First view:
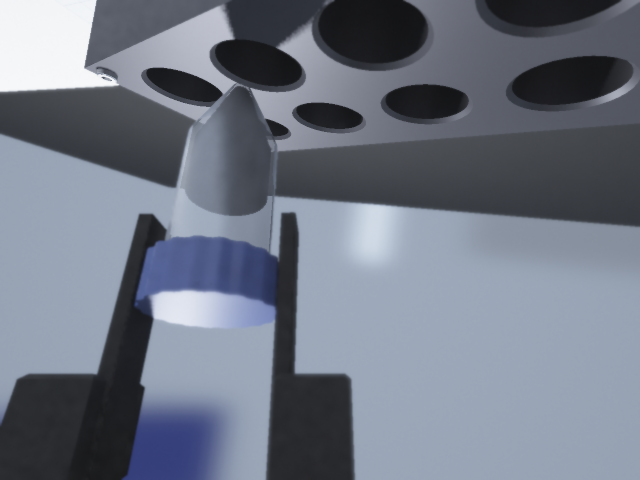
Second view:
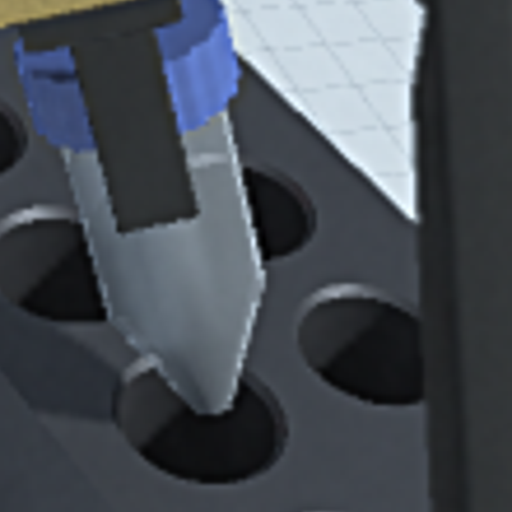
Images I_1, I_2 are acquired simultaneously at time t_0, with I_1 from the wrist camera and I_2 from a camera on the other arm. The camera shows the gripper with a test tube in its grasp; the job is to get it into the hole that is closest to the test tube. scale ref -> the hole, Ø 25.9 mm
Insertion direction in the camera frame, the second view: [-0.22, 0.77, 0.60]
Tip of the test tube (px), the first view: (241, 91)
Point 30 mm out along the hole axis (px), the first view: (243, 167)
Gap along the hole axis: 7.3 mm
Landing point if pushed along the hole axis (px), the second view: (202, 434)

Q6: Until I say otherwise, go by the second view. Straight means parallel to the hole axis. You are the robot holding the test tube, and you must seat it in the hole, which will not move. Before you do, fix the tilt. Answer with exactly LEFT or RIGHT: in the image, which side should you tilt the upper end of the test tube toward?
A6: RIGHT

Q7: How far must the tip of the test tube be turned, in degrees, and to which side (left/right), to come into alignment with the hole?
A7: 25 degrees, left
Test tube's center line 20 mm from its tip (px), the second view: (186, 299)
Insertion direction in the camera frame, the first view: [0.14, -0.99, 0.05]

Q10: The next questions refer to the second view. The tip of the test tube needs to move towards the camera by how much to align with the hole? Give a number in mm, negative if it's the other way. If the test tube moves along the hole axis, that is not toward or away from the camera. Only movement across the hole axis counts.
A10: -3.9

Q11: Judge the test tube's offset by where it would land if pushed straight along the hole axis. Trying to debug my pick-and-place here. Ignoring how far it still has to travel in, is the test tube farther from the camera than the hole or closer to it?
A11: Closer
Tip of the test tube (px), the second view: (212, 402)

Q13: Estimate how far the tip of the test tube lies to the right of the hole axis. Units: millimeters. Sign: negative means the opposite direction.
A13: +1.3
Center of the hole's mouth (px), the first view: (258, 69)
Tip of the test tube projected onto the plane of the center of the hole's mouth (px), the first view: (245, 67)
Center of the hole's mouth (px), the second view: (199, 415)

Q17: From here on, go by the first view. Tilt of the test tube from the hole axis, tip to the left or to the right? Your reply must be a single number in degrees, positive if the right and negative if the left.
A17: -1

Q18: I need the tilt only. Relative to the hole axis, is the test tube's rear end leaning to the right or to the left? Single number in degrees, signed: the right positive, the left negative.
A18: +1
